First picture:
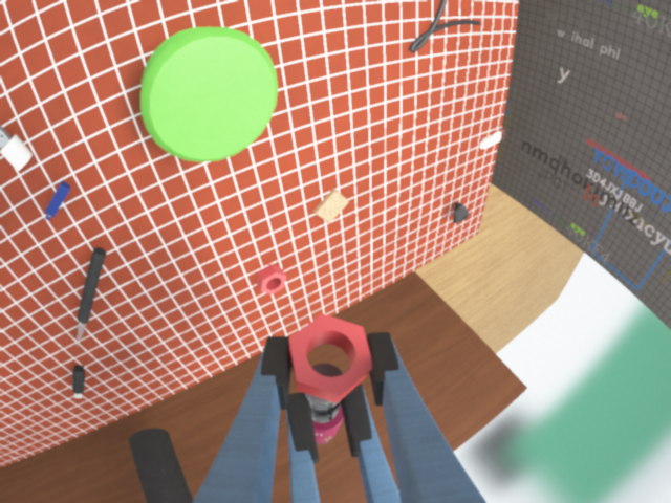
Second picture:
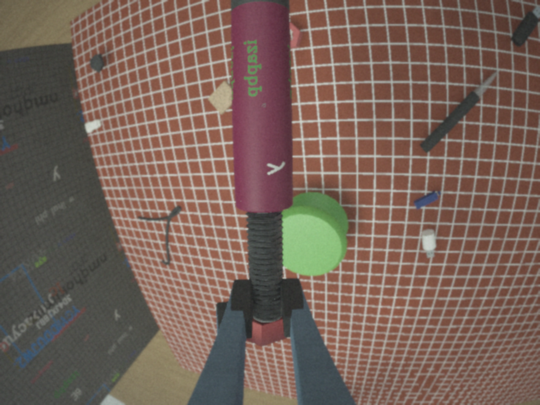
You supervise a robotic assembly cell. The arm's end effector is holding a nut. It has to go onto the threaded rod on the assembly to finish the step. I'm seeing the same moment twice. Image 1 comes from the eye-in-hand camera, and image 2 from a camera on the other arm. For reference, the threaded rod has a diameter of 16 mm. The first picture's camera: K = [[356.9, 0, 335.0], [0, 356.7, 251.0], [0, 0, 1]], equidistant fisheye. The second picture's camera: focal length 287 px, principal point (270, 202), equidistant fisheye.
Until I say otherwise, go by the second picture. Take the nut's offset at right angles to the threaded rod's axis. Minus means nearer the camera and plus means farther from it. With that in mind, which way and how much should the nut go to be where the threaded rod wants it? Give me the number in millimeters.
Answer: -6 mm
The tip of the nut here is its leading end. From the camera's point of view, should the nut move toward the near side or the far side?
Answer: Toward the near side.
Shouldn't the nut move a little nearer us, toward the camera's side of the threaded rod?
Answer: Yes
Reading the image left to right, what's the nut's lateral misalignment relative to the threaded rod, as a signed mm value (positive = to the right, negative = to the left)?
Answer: -2 mm
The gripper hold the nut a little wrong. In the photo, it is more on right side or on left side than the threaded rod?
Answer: Left side
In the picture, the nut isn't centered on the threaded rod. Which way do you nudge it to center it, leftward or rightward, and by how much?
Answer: Rightward, 2 mm
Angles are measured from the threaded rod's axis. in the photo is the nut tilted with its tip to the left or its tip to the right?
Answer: right
